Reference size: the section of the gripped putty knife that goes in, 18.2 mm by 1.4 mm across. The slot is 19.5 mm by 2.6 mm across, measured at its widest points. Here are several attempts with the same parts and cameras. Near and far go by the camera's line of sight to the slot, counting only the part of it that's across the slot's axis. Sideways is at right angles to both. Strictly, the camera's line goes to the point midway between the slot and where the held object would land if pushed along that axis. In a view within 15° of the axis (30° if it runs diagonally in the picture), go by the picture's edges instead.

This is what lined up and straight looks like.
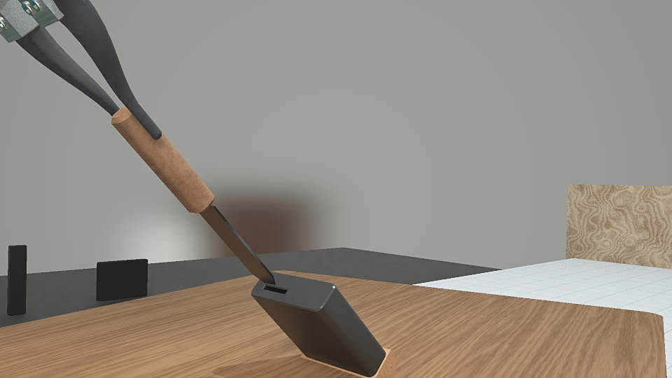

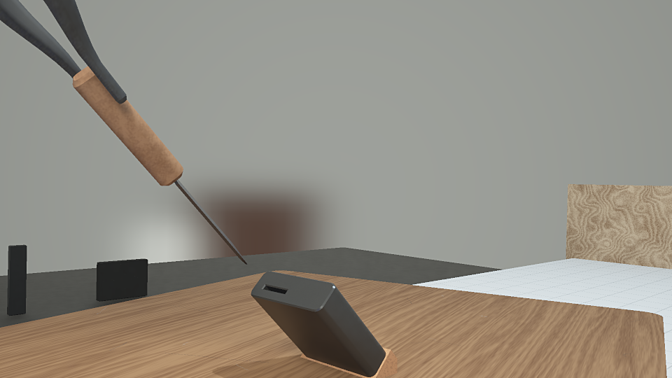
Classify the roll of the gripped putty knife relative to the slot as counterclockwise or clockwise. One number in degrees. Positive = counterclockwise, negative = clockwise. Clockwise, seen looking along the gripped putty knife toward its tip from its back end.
-26
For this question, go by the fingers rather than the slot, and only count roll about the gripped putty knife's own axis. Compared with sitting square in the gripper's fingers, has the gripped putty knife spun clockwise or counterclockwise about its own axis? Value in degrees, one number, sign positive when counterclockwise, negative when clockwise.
-26
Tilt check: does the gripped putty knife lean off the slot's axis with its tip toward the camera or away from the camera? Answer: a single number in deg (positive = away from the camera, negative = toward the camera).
3
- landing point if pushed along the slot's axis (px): [272, 293]
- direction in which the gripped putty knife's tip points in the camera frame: [0.45, 0.70, 0.56]
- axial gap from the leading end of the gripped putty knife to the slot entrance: 0.0294 m

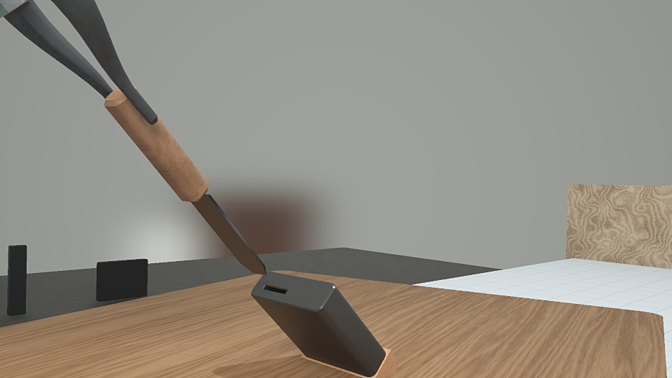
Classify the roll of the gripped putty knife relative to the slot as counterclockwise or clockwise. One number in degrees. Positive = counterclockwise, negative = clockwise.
3
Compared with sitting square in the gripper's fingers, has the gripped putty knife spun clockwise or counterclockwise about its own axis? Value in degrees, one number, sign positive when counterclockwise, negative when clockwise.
6
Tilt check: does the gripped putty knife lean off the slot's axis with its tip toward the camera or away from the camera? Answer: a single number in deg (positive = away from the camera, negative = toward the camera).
5
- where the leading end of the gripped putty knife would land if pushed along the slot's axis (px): [275, 291]
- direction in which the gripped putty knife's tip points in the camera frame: [0.41, 0.70, 0.58]
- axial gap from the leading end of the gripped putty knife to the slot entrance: 0.0160 m

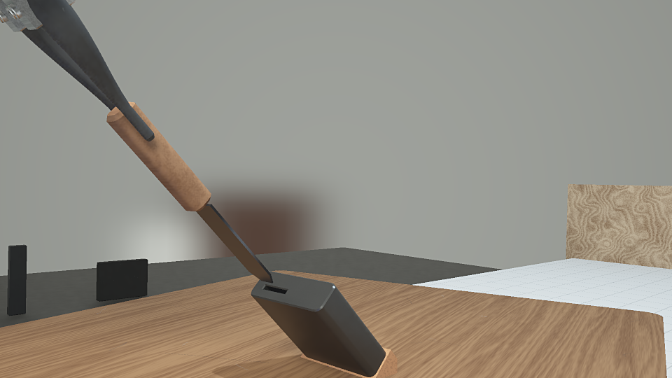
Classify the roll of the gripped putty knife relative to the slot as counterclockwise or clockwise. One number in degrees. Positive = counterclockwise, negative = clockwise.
0
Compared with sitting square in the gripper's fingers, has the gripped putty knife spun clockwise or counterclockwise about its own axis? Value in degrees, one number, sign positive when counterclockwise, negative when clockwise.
14
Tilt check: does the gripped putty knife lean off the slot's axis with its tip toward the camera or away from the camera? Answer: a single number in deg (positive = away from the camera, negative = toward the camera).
0
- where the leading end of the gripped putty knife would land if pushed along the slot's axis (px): [274, 289]
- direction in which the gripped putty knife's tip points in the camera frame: [0.47, 0.71, 0.53]
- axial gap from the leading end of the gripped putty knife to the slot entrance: 0.0073 m

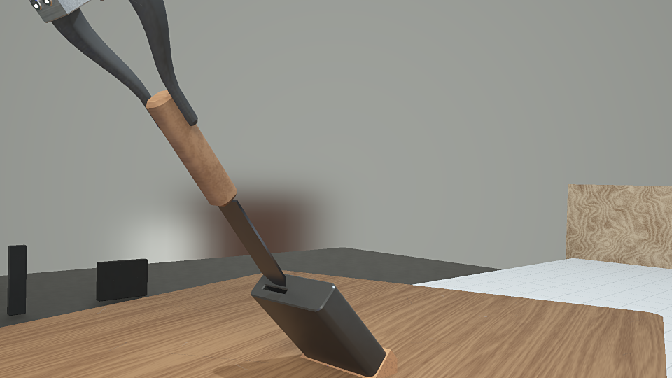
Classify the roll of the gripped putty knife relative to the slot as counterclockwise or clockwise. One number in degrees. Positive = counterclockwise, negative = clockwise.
1
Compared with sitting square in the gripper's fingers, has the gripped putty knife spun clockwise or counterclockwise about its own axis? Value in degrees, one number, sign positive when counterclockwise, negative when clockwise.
-10
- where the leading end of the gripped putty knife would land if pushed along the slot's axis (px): [282, 287]
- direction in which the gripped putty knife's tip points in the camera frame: [0.39, 0.77, 0.50]
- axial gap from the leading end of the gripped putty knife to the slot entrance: 0.0027 m

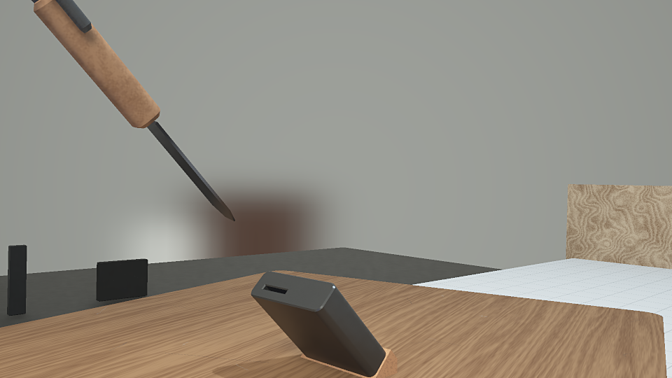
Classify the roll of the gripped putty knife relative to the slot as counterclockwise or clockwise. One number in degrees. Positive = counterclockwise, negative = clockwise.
-13
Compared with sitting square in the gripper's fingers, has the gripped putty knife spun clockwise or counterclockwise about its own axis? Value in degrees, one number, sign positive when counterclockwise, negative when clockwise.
-9
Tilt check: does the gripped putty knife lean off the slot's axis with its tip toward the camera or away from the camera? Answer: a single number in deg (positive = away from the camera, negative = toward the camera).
0
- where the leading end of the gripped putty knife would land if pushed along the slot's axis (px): [292, 293]
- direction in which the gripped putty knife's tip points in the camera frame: [0.47, 0.71, 0.52]
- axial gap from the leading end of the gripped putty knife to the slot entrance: 0.0604 m

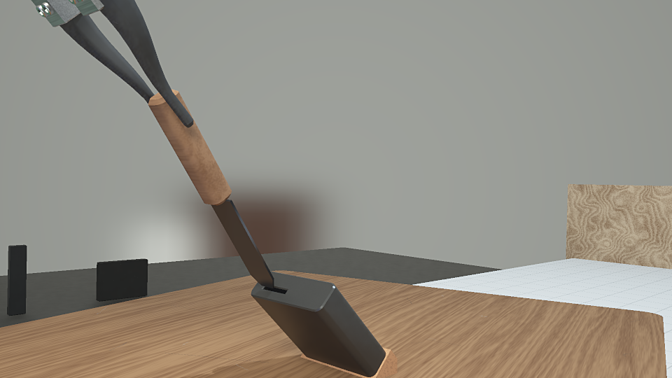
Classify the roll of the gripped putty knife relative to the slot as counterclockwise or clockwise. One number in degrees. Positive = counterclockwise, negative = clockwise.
2
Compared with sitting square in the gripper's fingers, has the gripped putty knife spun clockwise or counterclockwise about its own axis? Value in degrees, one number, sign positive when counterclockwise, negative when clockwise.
8
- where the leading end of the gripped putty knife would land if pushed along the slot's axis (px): [268, 288]
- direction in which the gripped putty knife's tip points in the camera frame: [0.34, 0.80, 0.49]
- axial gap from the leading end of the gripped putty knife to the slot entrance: 0.0014 m

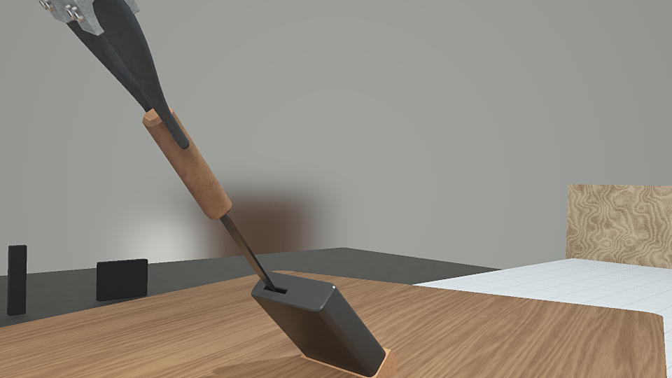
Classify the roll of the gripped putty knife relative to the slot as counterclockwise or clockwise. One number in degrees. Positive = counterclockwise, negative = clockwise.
-17
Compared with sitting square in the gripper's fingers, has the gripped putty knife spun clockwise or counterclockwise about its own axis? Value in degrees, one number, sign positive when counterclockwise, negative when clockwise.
-1
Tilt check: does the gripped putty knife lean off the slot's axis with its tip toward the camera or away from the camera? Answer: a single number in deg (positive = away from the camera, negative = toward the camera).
8
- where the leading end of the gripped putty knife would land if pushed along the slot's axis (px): [271, 289]
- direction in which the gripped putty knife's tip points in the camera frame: [0.33, 0.72, 0.61]
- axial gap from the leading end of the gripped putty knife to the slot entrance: 0.0016 m
